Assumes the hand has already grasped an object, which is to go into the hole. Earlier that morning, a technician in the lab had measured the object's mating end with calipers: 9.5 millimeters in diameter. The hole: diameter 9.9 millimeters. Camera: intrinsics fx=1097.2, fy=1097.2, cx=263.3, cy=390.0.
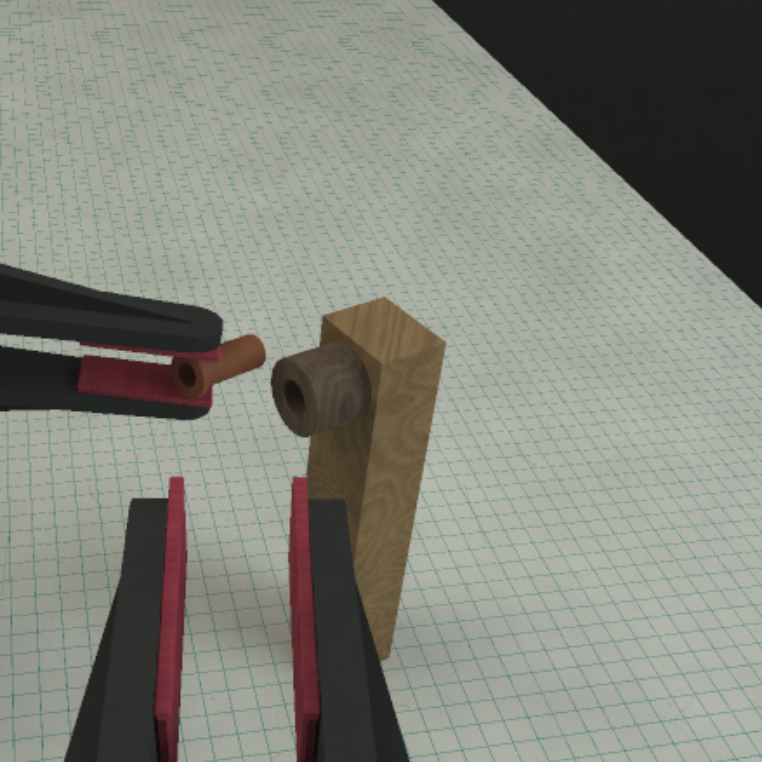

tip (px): x=253, y=350
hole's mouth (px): x=293, y=398
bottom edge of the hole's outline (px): x=298, y=416
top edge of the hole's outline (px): x=287, y=380
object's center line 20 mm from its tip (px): x=197, y=371
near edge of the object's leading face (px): x=264, y=346
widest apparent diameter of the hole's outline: 37 px
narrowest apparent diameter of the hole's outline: 18 px
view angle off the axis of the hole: 60.8°
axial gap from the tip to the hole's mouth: 2 mm
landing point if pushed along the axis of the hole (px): x=258, y=349
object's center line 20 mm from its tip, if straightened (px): x=188, y=370
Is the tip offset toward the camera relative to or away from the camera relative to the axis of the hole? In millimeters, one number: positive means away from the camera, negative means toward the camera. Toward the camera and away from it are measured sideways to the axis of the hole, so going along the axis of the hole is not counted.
10
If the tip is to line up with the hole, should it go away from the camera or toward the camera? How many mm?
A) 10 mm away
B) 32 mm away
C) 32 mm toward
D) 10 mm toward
D
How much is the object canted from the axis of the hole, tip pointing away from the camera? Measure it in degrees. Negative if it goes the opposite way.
12.3
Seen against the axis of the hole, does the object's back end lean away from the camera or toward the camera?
toward
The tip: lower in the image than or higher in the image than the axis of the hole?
higher
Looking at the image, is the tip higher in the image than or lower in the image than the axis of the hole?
higher
